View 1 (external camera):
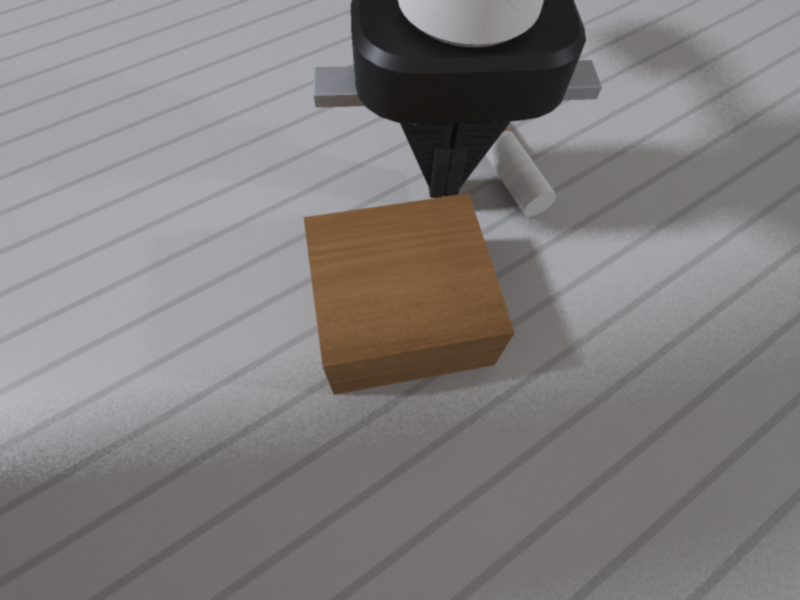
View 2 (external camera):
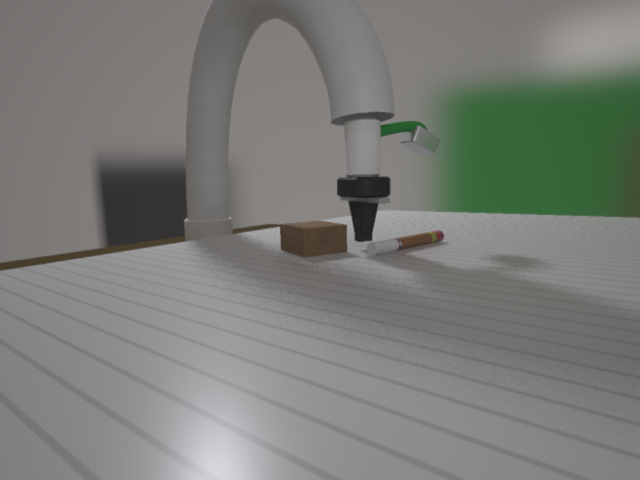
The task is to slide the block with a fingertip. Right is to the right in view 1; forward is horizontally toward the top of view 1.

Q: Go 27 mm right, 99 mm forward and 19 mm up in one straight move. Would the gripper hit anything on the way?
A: No
